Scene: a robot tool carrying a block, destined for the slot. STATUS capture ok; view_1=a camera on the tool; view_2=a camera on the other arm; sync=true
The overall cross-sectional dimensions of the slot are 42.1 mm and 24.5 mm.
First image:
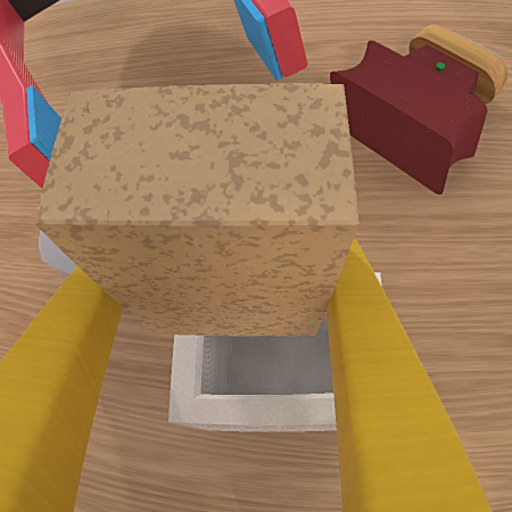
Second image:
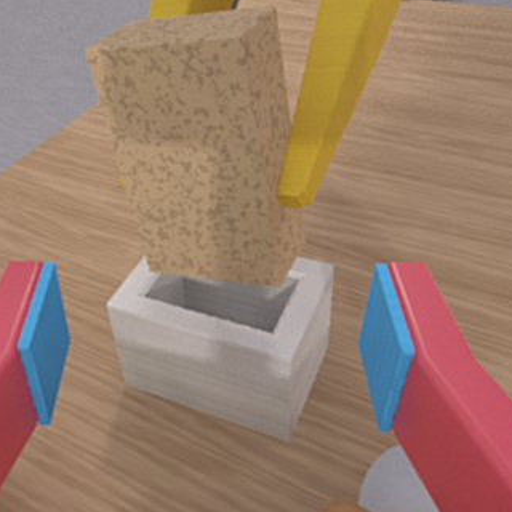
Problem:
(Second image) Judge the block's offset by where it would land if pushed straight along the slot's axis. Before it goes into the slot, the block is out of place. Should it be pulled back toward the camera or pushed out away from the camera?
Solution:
Pushed out

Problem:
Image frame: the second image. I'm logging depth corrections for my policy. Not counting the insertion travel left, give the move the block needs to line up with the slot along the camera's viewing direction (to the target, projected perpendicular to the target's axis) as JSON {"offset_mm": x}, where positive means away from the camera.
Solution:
{"offset_mm": 11.3}

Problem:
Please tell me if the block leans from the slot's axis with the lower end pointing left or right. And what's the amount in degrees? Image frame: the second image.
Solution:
right, 6.9 deg

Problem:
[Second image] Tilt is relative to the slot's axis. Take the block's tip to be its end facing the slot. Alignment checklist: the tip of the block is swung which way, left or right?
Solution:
right

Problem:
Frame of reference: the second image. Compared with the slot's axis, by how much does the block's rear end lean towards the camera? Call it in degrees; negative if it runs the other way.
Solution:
-6.7

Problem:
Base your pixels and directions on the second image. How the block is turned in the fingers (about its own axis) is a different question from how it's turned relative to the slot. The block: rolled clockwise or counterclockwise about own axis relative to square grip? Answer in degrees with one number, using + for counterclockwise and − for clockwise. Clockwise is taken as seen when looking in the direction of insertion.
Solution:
0.5
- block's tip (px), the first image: (234, 294)
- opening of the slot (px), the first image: (276, 349)
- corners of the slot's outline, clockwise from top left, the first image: (203, 309), (352, 302), (357, 390), (198, 393)
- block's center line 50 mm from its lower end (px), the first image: (206, 195)
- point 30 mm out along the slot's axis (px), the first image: (253, 319)
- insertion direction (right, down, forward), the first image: [0.16, 0.53, 0.83]
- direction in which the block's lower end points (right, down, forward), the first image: [0.00, 0.49, 0.87]
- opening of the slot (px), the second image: (221, 284)
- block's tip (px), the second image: (226, 258)
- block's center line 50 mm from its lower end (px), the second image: (189, 81)
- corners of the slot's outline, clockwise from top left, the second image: (178, 246), (299, 275), (272, 330), (143, 293)
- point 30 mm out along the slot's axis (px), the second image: (215, 205)
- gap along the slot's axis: 20.2 mm
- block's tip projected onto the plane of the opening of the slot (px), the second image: (230, 310)
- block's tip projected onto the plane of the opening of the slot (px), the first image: (251, 318)
